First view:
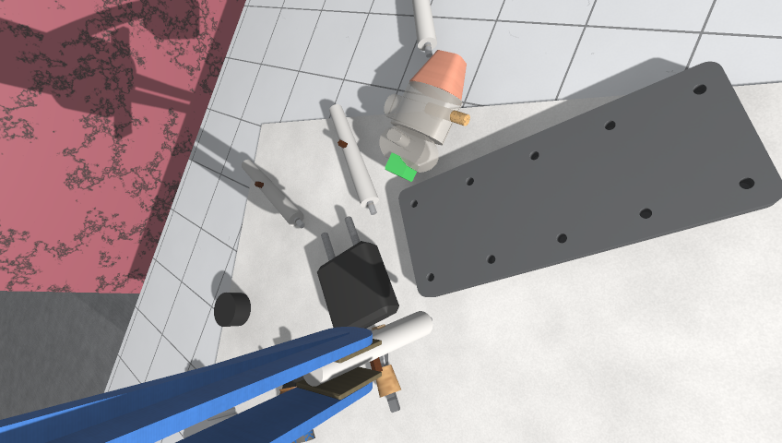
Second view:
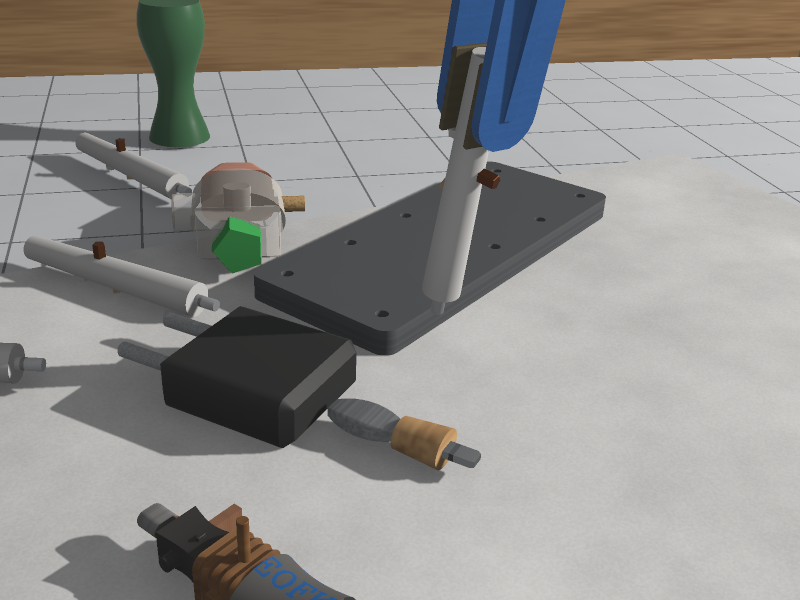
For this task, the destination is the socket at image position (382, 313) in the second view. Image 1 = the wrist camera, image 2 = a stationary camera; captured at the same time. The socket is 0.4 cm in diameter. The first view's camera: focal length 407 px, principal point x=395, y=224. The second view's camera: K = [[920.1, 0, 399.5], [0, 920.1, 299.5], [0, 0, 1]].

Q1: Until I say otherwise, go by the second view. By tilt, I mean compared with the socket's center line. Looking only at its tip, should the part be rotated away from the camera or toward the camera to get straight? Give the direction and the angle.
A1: Toward the camera, 7°
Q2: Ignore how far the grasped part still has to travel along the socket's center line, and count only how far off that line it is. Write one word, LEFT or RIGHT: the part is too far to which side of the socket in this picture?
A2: RIGHT
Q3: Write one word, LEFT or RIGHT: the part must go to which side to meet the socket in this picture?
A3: LEFT
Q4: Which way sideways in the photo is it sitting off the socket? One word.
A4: right
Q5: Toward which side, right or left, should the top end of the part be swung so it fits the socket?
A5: left
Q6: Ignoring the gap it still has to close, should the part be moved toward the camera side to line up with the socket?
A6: No
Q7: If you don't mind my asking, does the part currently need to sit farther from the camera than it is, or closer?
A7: farther
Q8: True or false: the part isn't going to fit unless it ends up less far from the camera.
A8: False
